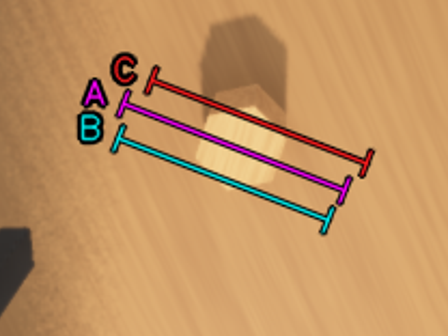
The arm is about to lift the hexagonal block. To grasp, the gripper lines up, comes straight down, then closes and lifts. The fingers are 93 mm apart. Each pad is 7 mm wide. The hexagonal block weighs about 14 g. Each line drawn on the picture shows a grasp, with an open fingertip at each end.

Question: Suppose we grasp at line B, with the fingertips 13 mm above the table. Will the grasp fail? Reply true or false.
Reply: true
